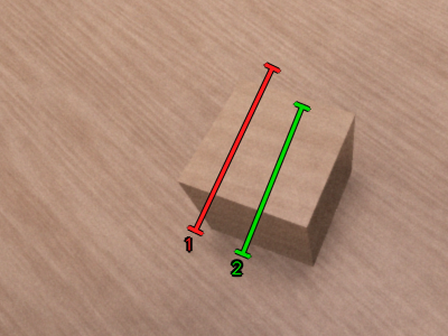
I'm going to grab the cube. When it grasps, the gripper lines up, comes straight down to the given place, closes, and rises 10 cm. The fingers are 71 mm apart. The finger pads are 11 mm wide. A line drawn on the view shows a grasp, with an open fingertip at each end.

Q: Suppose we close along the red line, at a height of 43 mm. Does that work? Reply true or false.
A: true
